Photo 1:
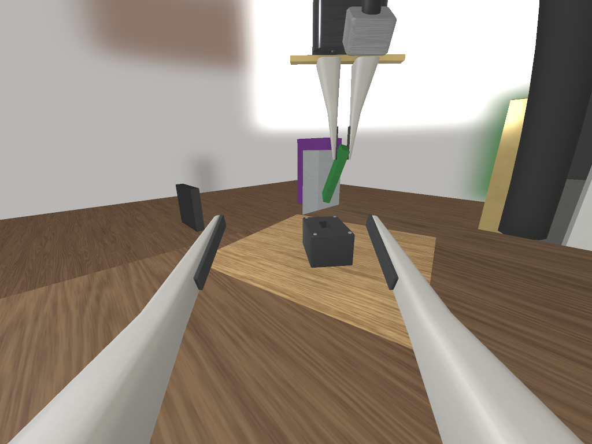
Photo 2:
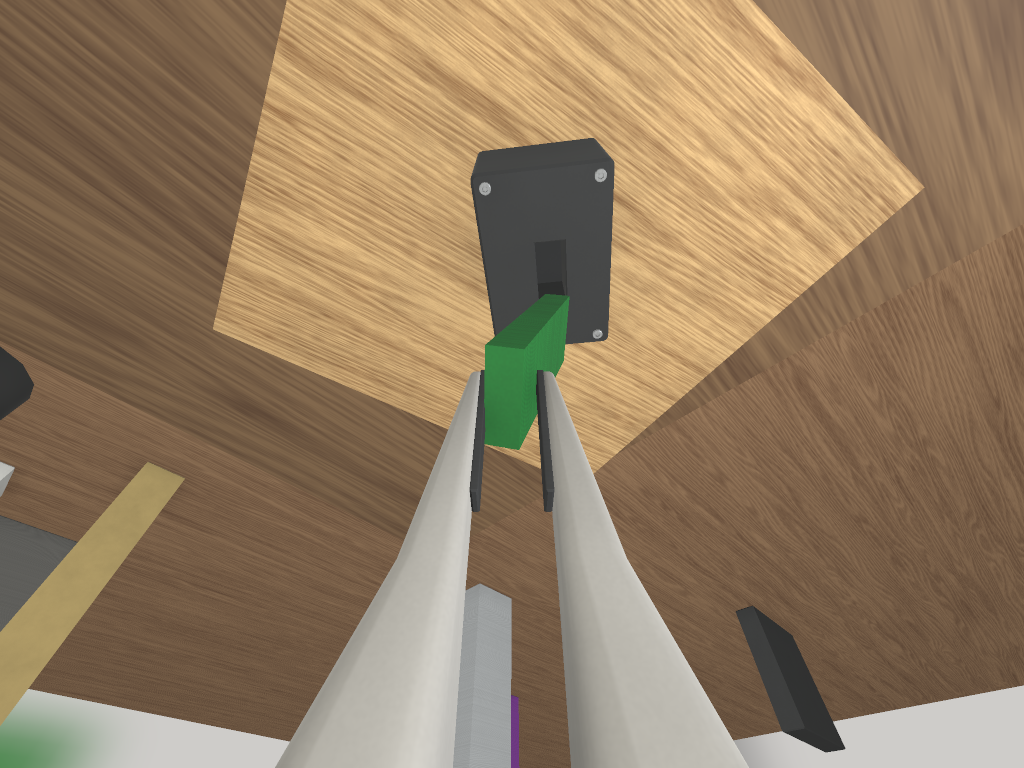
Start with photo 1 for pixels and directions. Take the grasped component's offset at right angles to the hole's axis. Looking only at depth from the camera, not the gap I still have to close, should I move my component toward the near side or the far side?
Toward the near side.
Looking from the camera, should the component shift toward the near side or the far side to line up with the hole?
Near side
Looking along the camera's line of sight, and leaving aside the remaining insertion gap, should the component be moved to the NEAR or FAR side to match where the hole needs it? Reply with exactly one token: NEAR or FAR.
NEAR
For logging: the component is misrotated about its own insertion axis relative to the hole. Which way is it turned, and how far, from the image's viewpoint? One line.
clockwise 6 degrees
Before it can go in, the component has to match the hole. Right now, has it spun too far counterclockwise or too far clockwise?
clockwise
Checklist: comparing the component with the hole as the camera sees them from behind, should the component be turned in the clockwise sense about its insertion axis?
No
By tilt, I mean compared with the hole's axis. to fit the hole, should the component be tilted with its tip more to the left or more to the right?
right
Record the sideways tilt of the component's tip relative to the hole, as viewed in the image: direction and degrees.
Left, 17°
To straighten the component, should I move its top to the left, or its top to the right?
Top to the left
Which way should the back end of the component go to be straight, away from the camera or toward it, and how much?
Away from the camera, 16 degrees.
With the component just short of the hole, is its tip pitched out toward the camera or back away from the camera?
Back away from the camera
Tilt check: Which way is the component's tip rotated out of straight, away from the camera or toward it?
The tip is rotated 16° away from the camera.
